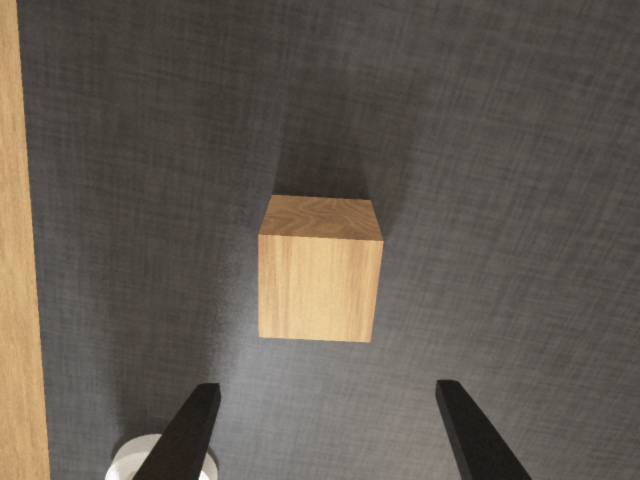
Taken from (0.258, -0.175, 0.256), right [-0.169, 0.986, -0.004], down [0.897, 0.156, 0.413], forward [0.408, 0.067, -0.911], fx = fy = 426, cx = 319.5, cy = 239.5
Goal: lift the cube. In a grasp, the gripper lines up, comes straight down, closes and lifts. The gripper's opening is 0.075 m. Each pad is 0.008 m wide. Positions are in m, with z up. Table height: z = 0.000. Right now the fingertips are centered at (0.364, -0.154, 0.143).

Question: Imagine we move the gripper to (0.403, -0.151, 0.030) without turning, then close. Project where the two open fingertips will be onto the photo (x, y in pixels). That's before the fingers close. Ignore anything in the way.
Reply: (260, 305) and (379, 303)

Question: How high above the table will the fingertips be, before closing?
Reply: 0.030 m

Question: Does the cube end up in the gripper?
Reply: Yes

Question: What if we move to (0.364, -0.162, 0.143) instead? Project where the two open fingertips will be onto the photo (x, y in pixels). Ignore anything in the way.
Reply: (199, 387) and (415, 384)

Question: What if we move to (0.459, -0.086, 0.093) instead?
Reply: (349, 470) and (484, 468)
